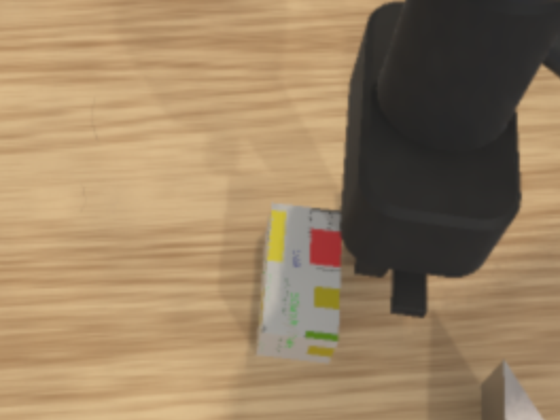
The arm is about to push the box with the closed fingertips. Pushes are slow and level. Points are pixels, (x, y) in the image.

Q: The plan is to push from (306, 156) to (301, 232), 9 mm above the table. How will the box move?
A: It slides along with almost no turn.
